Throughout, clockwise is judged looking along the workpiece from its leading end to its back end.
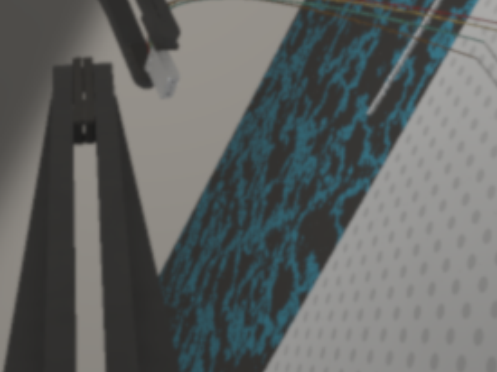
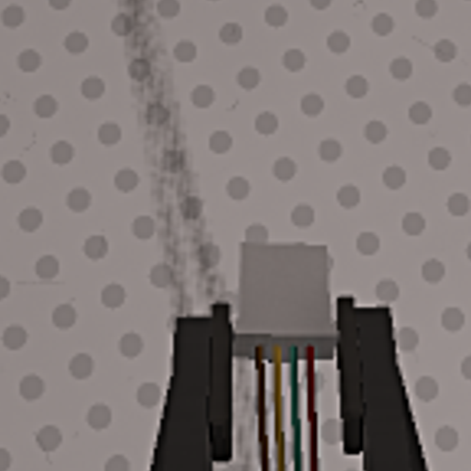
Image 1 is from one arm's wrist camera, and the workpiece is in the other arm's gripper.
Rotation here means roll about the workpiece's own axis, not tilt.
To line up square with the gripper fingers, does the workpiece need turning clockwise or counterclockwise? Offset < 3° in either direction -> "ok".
Clockwise

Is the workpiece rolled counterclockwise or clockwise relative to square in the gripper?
Counterclockwise
